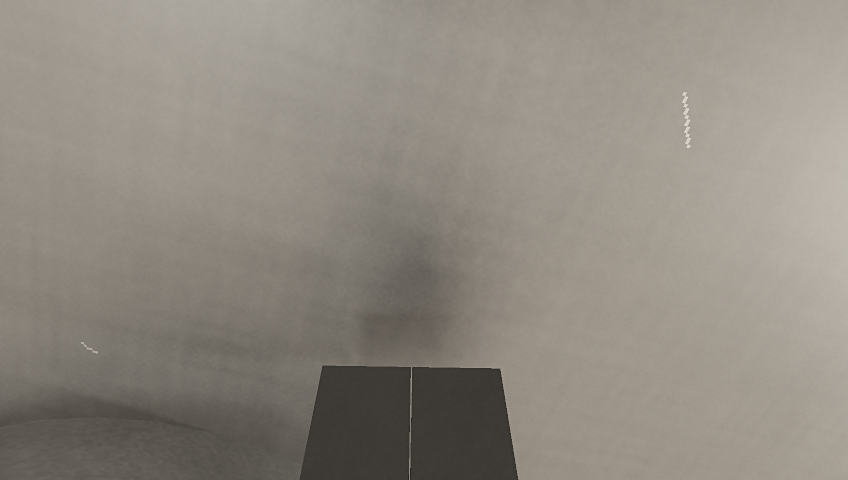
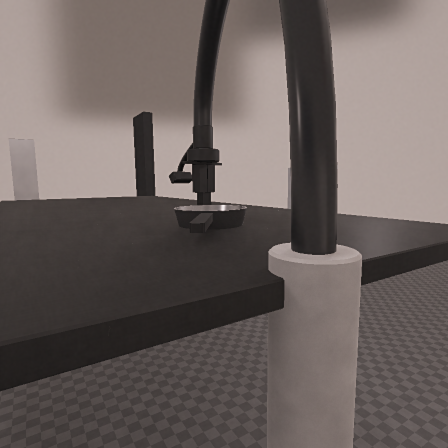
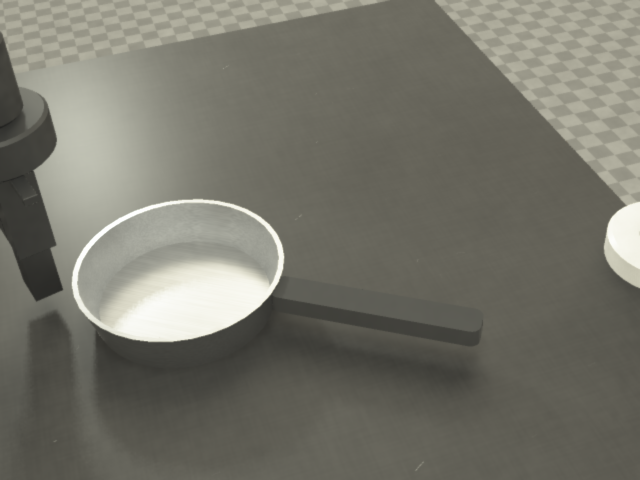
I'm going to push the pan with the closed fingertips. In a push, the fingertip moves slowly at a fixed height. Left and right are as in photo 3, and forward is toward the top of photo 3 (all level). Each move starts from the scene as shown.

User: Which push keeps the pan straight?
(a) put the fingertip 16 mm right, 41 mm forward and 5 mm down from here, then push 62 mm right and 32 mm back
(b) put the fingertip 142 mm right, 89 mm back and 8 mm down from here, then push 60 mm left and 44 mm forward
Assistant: (a)

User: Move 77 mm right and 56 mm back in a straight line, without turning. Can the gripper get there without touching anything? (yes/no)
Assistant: no

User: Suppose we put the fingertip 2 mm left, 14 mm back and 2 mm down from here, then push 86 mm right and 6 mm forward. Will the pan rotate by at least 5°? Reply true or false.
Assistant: false

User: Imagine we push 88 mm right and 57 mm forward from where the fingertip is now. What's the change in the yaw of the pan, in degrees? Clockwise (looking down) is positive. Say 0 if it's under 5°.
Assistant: 39

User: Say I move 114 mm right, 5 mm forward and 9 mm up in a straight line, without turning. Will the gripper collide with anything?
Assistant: Yes

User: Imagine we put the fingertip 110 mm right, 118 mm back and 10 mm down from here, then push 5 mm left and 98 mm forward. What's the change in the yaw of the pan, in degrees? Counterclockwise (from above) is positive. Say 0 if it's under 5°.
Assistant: -11
